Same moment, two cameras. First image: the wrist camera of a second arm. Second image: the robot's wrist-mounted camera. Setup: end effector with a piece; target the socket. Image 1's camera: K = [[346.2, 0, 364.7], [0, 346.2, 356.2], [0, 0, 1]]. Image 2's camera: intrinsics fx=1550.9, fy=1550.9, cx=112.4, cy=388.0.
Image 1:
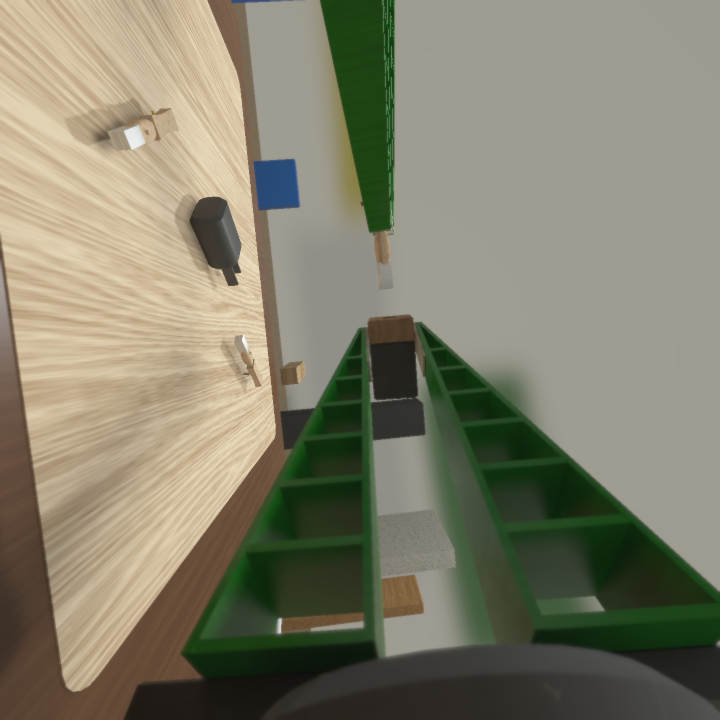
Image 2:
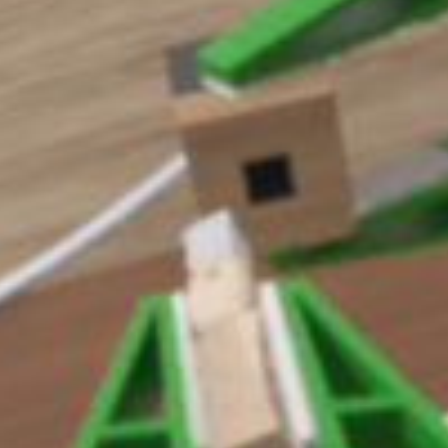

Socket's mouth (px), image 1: (389, 317)
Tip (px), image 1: (386, 288)
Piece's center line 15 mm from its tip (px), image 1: (382, 255)
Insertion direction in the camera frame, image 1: [0.09, 0.98, 0.18]
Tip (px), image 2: (216, 237)
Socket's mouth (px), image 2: (268, 179)
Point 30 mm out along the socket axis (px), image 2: (298, 276)
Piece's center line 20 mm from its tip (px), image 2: (227, 314)
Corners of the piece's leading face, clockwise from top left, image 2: (185, 229), (226, 208), (246, 245), (206, 265)
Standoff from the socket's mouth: 12.9 mm
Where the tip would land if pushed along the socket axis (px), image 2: (208, 198)
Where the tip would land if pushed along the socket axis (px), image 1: (388, 316)

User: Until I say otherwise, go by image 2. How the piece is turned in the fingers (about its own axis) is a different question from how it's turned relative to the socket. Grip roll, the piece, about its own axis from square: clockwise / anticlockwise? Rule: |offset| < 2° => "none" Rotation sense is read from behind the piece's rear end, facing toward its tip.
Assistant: Anticlockwise

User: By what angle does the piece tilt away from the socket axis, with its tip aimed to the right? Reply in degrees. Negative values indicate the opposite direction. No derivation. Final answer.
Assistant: +1

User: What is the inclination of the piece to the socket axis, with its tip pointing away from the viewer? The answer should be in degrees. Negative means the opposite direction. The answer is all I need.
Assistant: -1

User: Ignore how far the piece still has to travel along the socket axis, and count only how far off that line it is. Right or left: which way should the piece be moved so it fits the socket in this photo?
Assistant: right

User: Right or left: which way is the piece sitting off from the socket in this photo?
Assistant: left

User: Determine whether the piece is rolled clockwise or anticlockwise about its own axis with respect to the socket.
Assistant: Anticlockwise

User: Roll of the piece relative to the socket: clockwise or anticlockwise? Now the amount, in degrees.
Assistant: 16° anticlockwise
